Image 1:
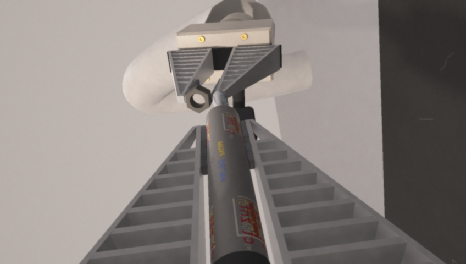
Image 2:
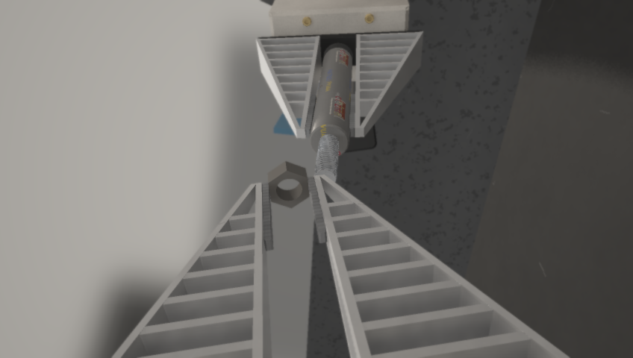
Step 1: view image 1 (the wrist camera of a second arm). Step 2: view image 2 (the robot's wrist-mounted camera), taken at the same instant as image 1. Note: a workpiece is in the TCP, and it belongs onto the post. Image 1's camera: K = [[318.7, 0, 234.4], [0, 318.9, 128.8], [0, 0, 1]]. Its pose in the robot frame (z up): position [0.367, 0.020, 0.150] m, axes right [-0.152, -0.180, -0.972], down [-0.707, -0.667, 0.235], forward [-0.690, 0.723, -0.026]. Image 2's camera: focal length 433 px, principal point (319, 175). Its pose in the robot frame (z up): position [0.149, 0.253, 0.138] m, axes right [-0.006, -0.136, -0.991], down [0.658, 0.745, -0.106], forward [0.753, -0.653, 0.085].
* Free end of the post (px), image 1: (219, 97)
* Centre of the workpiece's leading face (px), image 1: (197, 101)
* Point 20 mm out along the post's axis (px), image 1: (218, 81)
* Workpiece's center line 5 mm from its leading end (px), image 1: (199, 97)
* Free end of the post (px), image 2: (325, 178)
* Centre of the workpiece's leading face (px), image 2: (287, 179)
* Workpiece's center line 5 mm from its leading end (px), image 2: (288, 187)
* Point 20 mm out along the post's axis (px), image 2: (320, 218)
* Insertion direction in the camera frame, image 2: [0.08, -0.61, 0.79]
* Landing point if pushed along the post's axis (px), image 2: (289, 173)
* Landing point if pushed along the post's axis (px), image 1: (197, 104)
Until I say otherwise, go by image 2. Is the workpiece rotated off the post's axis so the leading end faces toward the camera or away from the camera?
Away
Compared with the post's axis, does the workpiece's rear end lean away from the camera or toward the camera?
Toward
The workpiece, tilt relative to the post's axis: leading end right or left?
Left
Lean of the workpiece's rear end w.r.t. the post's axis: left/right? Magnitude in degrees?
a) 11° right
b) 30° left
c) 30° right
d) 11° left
a
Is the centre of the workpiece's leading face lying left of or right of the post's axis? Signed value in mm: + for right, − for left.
-12.7
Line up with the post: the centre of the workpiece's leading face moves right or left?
Right
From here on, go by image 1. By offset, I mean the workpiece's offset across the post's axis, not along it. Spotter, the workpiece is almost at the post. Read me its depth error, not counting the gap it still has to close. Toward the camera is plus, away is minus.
-3.7 mm
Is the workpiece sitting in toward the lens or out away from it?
out
